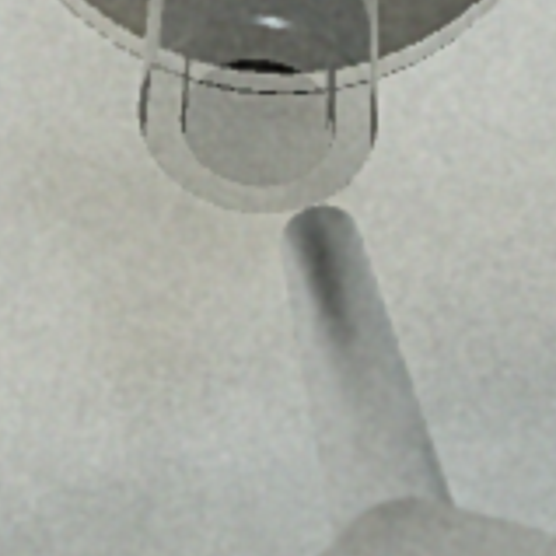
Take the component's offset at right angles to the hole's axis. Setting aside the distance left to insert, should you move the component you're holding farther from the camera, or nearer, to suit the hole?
Nearer

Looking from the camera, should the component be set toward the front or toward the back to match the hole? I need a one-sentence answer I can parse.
It should be set toward the front.

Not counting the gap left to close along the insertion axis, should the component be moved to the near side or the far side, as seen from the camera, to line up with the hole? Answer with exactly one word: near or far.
near

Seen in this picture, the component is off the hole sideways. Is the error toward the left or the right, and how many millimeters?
Toward the right, 5 mm

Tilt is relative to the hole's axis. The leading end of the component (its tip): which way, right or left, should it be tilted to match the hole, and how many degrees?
Right, 8°

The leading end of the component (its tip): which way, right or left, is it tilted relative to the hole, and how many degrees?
Left, 8°

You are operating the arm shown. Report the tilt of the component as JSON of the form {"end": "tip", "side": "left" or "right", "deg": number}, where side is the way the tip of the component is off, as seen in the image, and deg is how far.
{"end": "tip", "side": "left", "deg": 8}

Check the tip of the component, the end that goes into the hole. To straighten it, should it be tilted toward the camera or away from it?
Toward the camera

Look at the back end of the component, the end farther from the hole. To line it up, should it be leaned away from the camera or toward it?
Away
